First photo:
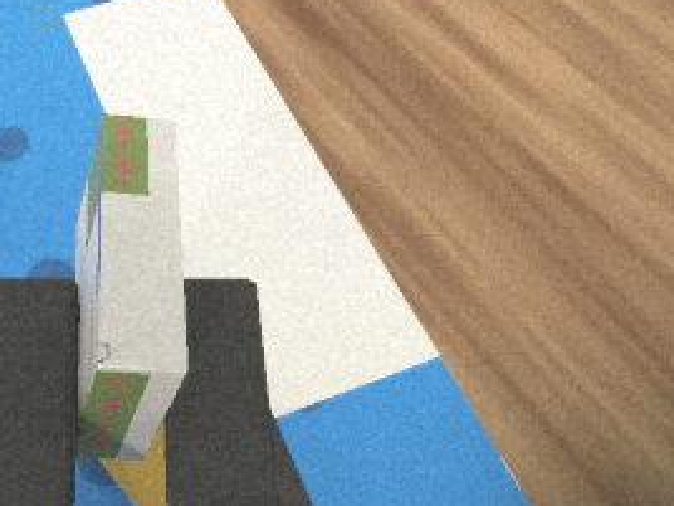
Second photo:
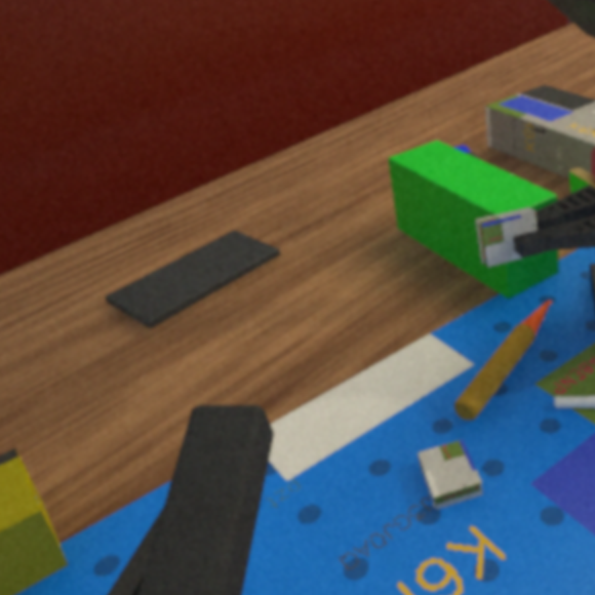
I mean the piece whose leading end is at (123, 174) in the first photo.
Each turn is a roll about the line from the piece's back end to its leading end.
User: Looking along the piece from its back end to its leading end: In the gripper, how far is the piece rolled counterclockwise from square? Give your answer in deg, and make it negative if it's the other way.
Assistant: -9

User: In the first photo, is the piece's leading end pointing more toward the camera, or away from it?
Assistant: away
